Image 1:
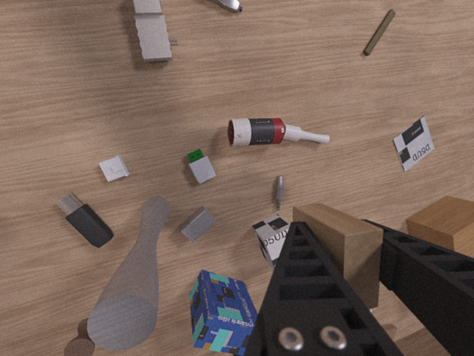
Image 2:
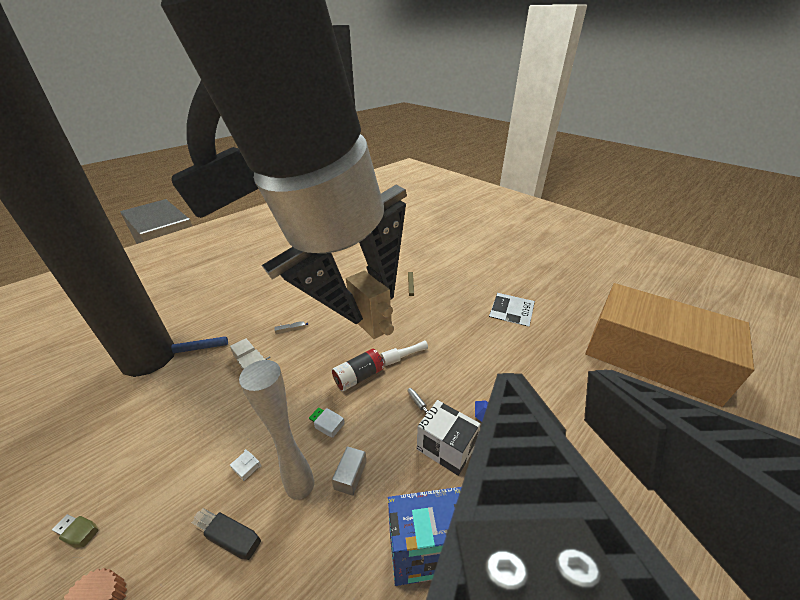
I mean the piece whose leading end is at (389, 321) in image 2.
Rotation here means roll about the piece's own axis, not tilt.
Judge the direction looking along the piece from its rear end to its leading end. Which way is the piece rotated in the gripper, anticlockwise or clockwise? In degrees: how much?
anticlockwise, 14°
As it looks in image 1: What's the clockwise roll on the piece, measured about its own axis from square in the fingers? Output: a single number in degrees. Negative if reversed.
-14
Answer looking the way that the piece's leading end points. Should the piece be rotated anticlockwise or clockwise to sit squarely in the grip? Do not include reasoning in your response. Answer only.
clockwise
